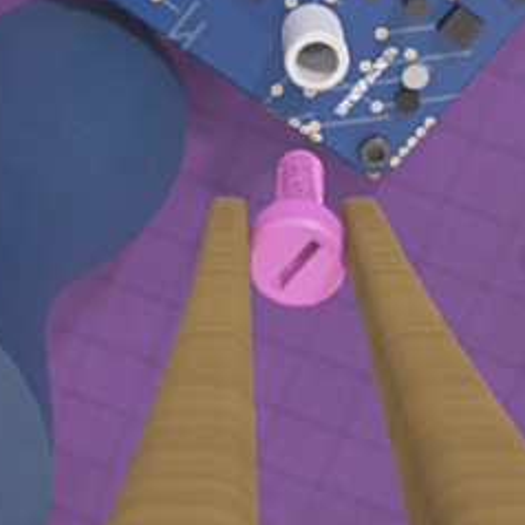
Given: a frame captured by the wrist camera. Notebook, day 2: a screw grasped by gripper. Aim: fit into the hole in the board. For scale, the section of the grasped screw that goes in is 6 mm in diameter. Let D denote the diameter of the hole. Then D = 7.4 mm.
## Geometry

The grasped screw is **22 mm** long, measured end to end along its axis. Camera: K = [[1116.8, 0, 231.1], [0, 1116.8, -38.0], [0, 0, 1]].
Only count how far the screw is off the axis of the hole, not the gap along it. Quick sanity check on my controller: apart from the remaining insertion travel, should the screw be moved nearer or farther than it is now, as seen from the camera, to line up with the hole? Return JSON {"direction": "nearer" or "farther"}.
{"direction": "farther"}
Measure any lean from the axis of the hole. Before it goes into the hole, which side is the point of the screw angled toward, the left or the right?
It's angled toward the right.
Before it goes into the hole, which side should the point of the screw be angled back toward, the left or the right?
It should be angled back toward the left.
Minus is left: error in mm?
-4.8 mm
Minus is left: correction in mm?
4.8 mm
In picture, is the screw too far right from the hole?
No
